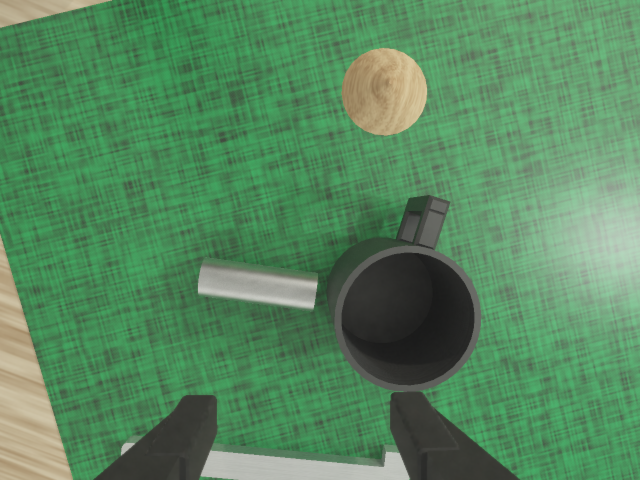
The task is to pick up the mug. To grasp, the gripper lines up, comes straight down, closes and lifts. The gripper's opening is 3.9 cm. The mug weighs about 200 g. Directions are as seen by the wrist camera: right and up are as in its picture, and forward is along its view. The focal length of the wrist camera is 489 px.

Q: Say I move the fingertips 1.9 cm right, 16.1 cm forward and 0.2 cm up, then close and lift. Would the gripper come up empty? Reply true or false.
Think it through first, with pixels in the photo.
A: Open fingertips: (312, 307) and (382, 306)
Their height above the table: 6.4 cm
Way in: clear.
The fingers overlap it by 2.2 cm from their tips.
Width at the pads: 0.3 cm
Once gripped, the pads press on it head-on.
Weight: about 200 g
Center of mass: (394, 292), 3.8 cm horizontally from the middle of where it's gripped
The pads can hold that.
Answer: false

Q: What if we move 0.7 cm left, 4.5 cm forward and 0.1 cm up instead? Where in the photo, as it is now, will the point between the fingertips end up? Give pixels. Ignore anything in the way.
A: (287, 359)

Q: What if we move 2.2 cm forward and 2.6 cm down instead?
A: (306, 479)

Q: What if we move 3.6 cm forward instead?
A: (308, 370)
